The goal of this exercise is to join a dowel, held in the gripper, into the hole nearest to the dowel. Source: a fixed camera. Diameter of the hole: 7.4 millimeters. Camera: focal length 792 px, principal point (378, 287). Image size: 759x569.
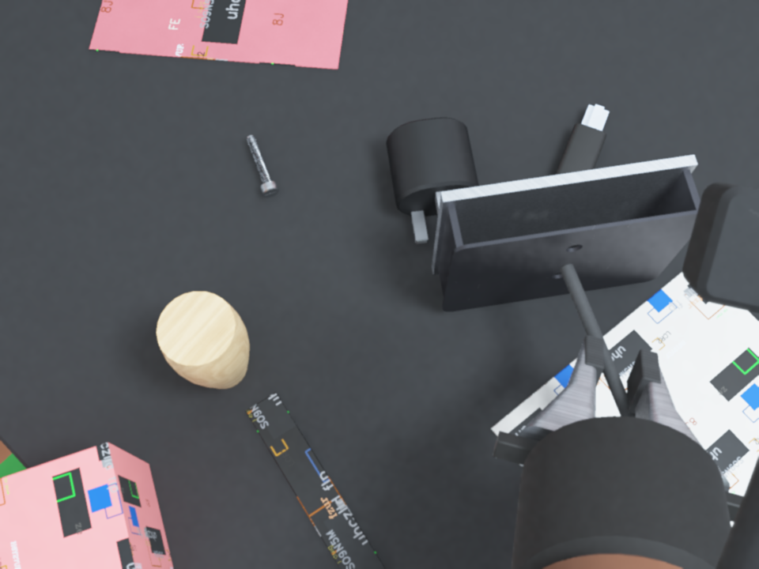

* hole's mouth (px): (574, 248)
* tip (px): (565, 265)
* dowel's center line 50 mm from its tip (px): (609, 371)
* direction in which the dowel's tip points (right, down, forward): [-0.29, -0.89, 0.35]
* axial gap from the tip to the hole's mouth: 7.0 mm
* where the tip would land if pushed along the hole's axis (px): (561, 251)
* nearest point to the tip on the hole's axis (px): (578, 262)
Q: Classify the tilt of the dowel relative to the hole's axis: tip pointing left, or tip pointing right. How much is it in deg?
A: left, 7 deg
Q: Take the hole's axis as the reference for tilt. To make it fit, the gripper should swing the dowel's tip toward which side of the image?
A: Right
